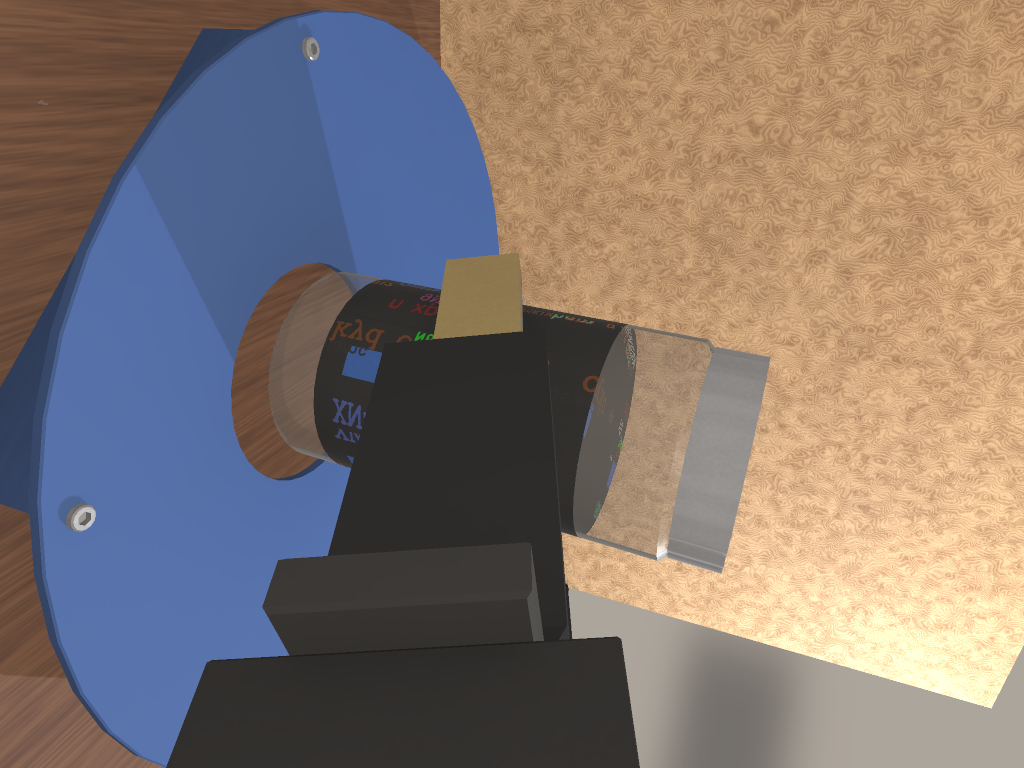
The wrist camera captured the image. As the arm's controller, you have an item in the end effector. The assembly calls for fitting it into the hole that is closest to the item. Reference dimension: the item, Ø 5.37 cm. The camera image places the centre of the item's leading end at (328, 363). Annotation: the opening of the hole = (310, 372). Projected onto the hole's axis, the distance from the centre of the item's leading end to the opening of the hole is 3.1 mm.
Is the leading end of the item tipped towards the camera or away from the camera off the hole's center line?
Away

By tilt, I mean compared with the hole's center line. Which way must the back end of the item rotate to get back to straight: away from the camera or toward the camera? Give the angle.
Away from the camera, 1.8°

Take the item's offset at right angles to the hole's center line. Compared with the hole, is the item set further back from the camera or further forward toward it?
Further back

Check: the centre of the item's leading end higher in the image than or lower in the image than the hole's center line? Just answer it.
Higher

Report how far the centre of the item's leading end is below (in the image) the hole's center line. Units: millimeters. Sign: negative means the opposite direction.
-4

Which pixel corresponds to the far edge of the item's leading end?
(372, 373)

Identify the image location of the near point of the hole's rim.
(235, 358)

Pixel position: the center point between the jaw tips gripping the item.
(498, 362)

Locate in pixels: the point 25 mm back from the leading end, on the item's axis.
(403, 381)

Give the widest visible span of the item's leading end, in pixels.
172

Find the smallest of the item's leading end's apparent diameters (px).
102

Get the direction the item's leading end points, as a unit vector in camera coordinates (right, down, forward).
[-0.92, -0.21, 0.33]

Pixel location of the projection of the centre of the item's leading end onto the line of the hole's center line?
(319, 374)

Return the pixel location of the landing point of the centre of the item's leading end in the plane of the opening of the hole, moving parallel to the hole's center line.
(319, 361)

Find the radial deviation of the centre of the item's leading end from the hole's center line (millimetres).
5
